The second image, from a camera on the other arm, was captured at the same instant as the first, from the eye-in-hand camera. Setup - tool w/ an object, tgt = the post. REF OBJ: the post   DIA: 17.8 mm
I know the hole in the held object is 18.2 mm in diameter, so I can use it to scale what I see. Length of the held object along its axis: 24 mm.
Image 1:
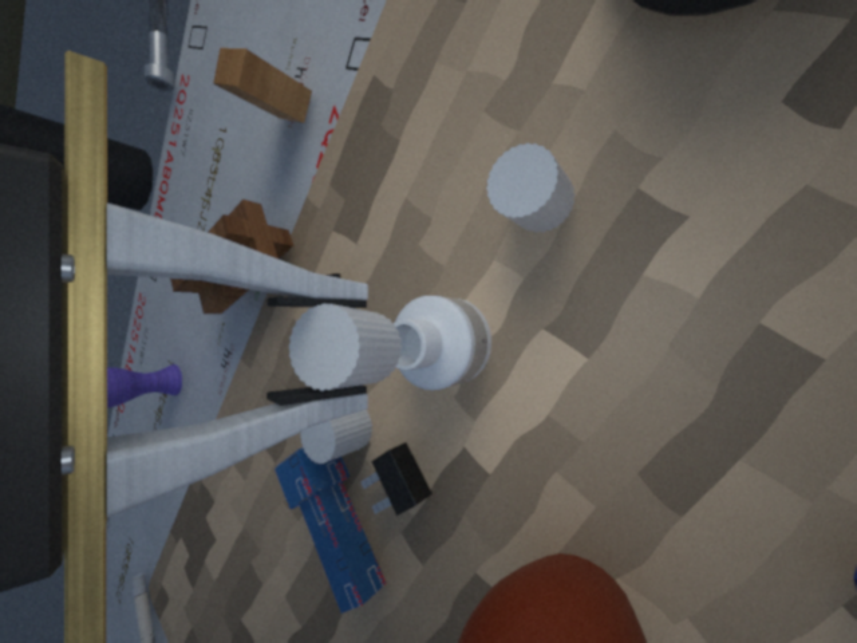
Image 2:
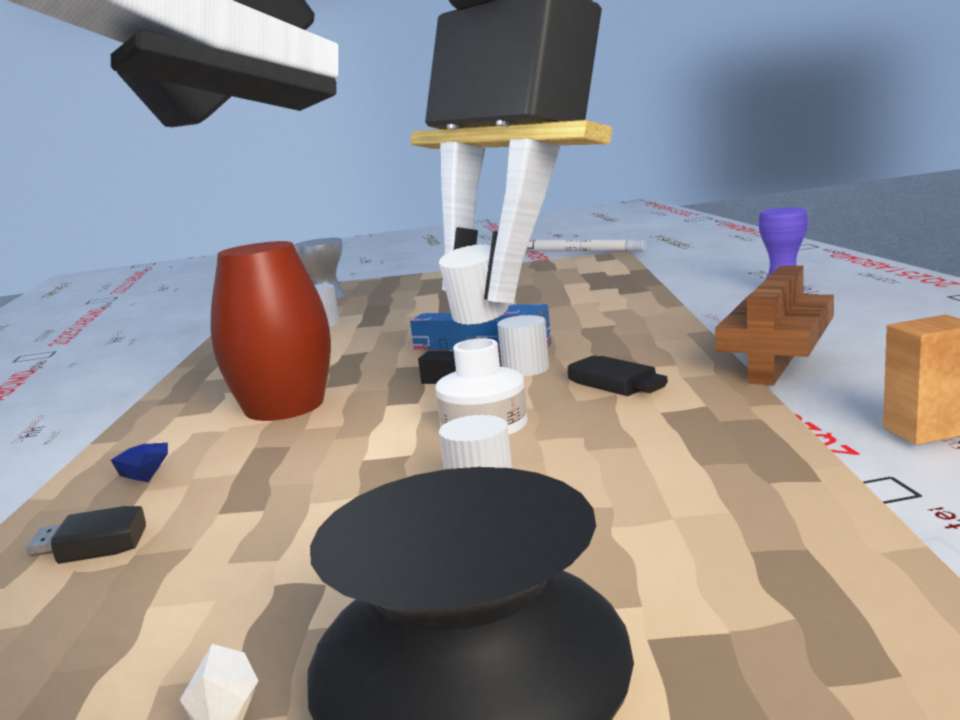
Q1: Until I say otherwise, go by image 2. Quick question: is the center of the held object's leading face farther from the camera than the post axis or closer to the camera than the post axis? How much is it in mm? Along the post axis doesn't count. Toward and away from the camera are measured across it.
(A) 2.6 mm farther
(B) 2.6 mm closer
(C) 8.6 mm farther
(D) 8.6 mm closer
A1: A
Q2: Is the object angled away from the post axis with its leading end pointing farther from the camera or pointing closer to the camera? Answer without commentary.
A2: Farther
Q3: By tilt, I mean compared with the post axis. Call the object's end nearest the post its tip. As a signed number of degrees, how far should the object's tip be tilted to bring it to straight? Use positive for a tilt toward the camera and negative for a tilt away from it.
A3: +9°
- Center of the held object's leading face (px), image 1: (369, 347)
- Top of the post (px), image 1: (404, 345)
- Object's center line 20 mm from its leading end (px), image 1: (332, 346)
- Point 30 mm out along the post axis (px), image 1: (341, 350)
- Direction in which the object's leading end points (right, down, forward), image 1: [0.38, 0.08, 0.92]
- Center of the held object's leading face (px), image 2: (480, 311)
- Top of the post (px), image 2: (475, 344)
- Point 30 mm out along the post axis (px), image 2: (467, 272)
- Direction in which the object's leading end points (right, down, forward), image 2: [0.21, 0.87, 0.44]
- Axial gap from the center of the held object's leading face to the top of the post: 12.9 mm
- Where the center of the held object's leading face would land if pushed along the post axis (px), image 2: (483, 341)
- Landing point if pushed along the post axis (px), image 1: (394, 345)
